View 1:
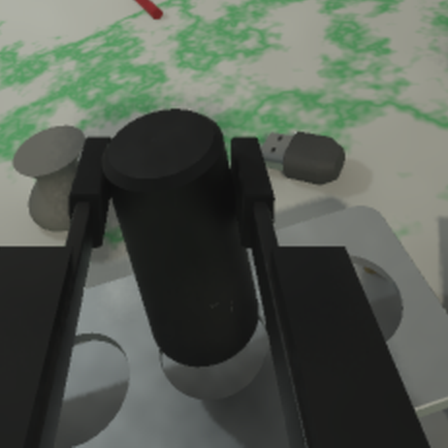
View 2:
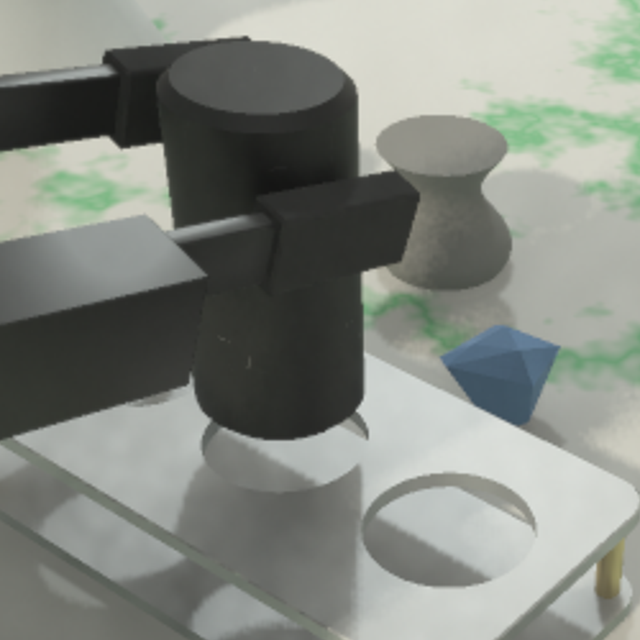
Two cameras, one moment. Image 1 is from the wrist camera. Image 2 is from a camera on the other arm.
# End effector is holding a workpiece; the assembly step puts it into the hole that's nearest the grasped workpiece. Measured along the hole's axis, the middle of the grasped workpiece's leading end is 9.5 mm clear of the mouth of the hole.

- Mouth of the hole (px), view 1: [212, 342]
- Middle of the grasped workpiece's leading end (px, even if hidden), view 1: [205, 318]
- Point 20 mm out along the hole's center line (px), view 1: [197, 292]
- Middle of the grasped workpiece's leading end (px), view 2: [281, 397]
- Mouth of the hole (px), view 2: [285, 439]
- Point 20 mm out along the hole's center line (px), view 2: [274, 348]
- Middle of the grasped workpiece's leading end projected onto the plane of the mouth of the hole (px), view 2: [286, 439]
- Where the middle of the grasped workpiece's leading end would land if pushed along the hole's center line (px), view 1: [212, 341]
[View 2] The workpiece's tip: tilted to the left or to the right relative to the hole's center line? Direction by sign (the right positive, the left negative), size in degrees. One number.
-2
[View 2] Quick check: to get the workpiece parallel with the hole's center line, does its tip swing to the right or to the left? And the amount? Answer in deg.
Right, 2 deg
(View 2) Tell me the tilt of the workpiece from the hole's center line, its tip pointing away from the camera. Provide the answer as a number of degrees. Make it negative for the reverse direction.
0
